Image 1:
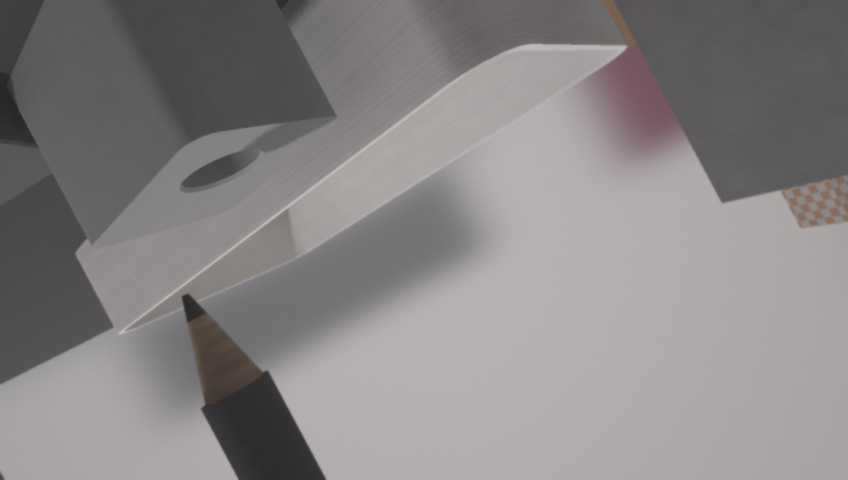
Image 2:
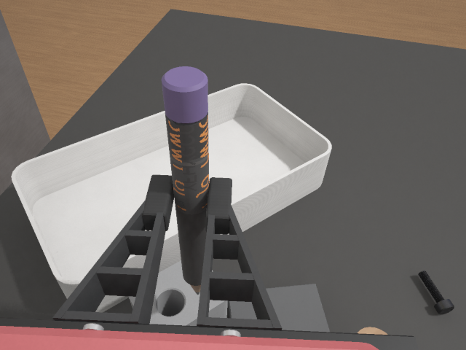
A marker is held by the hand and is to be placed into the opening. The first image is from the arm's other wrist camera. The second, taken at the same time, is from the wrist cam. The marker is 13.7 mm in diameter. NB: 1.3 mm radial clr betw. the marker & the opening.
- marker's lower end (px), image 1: [184, 294]
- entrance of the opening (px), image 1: [223, 171]
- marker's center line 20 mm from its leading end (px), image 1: [234, 386]
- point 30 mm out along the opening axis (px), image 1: [294, 304]
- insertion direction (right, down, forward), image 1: [-0.47, -0.88, 0.00]
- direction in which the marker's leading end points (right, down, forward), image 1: [-0.47, -0.88, 0.00]
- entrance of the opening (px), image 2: [170, 302]
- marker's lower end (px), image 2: [197, 293]
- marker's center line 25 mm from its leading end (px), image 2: [196, 268]
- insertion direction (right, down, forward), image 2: [-0.04, 0.71, 0.70]
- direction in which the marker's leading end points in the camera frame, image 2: [-0.04, 0.71, 0.70]
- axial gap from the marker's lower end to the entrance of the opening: 18.5 mm
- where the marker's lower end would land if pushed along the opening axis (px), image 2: [198, 309]
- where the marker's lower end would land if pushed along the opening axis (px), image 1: [139, 209]

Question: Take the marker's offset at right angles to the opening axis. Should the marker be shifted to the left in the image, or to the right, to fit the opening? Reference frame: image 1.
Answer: It should be shifted to the right.

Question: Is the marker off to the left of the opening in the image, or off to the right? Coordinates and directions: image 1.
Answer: It's off to the left.

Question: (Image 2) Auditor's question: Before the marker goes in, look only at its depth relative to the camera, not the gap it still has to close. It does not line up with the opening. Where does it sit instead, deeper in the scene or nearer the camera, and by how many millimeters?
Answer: Nearer the camera, 7.5 mm

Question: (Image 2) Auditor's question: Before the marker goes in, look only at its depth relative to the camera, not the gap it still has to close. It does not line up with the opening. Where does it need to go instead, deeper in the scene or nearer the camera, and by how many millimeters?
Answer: Deeper in the scene, 7.5 mm

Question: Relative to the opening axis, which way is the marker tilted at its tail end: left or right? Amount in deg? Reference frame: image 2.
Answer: 0 deg
